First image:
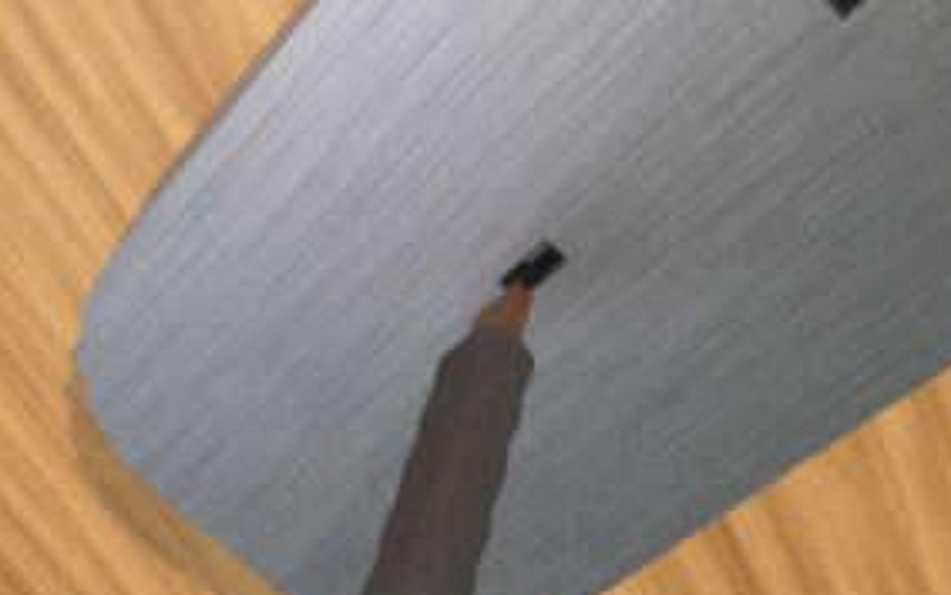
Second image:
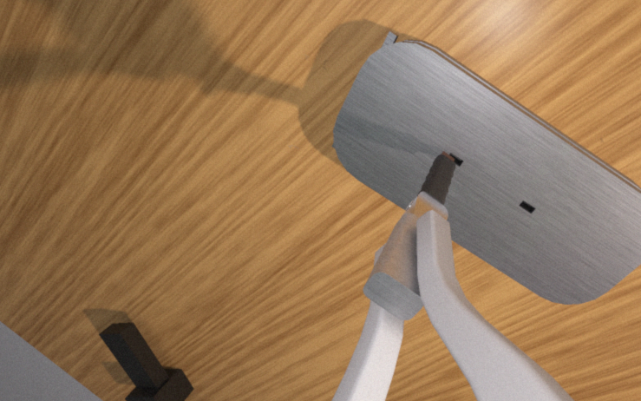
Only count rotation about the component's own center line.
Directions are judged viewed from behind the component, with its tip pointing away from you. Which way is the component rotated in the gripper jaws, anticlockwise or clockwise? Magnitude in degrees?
anticlockwise, 12 degrees
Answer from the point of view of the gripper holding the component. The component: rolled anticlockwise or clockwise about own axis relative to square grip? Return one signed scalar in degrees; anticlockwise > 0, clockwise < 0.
12
